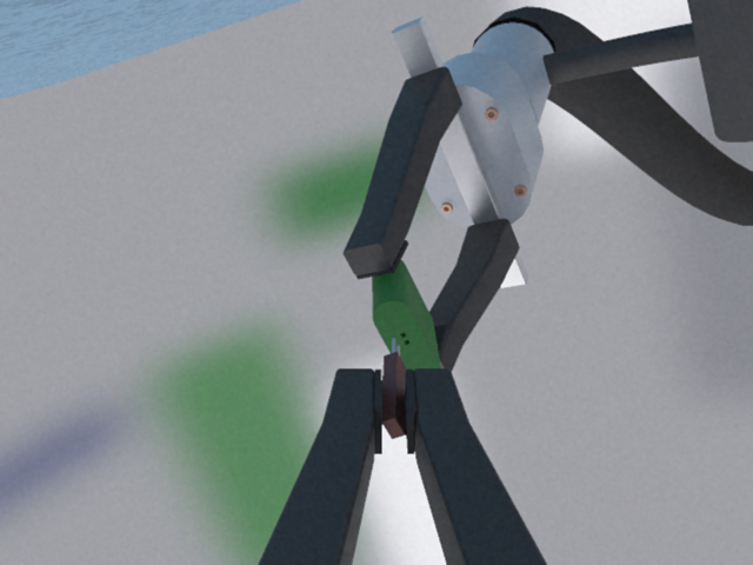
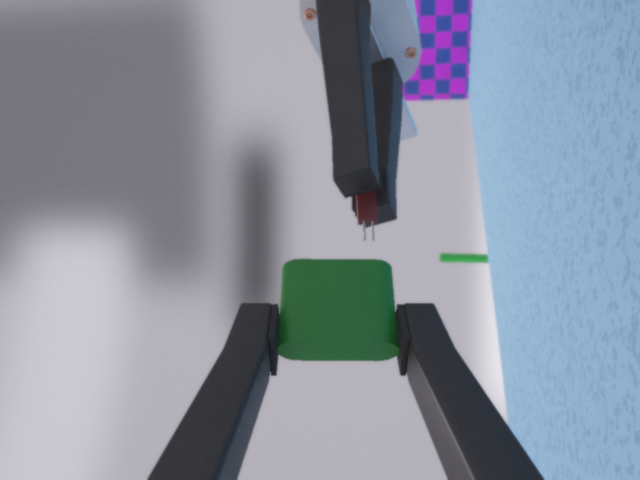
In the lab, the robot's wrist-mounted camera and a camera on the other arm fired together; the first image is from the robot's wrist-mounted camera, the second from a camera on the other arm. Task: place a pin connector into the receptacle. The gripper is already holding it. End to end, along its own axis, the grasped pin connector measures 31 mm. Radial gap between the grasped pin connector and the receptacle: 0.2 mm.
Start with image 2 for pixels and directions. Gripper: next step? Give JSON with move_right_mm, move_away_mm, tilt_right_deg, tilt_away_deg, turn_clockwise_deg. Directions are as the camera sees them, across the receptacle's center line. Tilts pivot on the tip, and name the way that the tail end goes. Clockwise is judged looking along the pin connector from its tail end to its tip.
{"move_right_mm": -6.8, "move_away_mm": -0.7, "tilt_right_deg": 1, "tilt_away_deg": -4, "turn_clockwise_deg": 0}
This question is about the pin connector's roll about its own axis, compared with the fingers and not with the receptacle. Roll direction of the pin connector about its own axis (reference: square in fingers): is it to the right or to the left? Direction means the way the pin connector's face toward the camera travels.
Right
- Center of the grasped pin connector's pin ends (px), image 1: x=396, y=343
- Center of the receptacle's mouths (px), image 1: x=405, y=338
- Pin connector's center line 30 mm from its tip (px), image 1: x=393, y=427
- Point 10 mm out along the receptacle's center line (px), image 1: x=407, y=360
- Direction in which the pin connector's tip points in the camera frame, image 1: [0.04, -0.52, 0.85]
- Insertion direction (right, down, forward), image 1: [-0.02, -0.50, 0.87]
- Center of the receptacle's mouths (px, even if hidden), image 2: x=346, y=269
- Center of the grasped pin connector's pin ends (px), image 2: x=369, y=240
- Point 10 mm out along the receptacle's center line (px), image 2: x=346, y=241
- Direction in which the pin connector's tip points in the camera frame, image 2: [-0.01, 0.74, -0.68]
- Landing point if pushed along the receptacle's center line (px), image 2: x=370, y=269
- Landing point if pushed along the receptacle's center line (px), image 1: x=394, y=319
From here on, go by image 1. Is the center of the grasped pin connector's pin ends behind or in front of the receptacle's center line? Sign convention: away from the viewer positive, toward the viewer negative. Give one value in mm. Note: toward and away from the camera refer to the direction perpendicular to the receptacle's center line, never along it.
-6.4
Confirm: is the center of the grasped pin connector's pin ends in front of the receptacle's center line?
Yes
